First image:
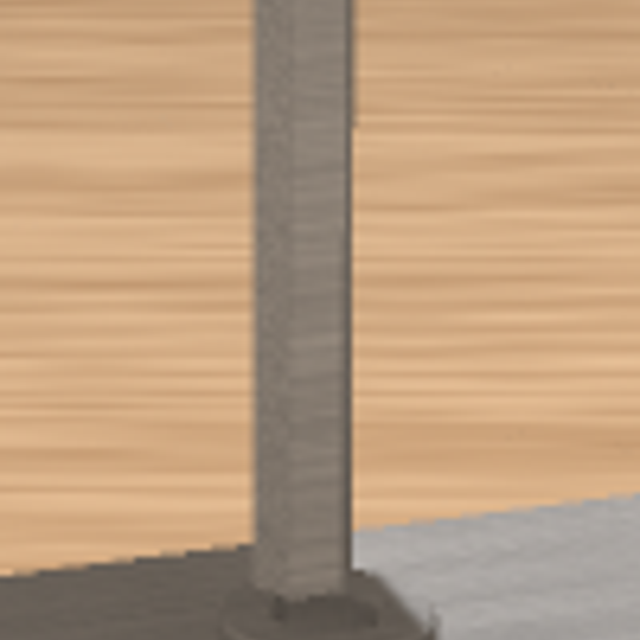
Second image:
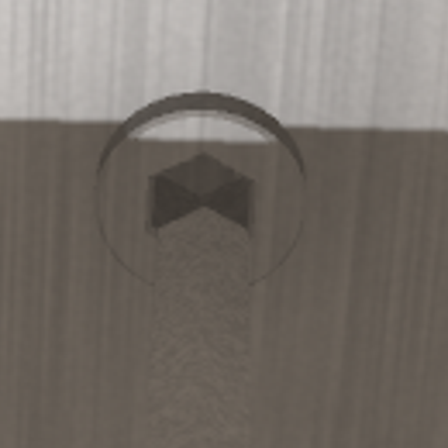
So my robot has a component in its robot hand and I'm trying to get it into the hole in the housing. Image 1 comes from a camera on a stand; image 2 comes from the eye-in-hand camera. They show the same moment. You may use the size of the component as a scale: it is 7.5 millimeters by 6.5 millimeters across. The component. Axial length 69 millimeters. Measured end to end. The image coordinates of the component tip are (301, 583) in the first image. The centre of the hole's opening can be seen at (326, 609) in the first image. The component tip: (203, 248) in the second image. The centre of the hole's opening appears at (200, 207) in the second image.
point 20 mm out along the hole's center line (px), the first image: (328, 345)
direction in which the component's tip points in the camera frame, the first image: [-0.02, 0.96, 0.29]
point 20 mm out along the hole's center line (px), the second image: (196, 358)
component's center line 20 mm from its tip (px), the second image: (198, 406)
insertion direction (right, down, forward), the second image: [-0.02, -0.38, 0.93]
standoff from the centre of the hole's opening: 2.4 mm
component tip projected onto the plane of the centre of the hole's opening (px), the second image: (203, 231)
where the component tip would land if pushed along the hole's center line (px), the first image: (301, 615)

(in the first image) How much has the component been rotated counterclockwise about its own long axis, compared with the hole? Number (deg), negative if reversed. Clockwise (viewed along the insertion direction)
+2

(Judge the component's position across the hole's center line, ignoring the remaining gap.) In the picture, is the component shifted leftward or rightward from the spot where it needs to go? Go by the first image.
It's shifted leftward.

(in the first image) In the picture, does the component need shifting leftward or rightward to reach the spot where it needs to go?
It needs shifting rightward.

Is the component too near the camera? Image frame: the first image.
Yes

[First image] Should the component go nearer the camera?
No

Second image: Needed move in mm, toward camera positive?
2.0 mm

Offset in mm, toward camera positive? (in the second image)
-2.0 mm

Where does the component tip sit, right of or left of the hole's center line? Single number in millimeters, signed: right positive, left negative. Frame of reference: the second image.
+0.3

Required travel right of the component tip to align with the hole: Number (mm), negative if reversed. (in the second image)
-0.3
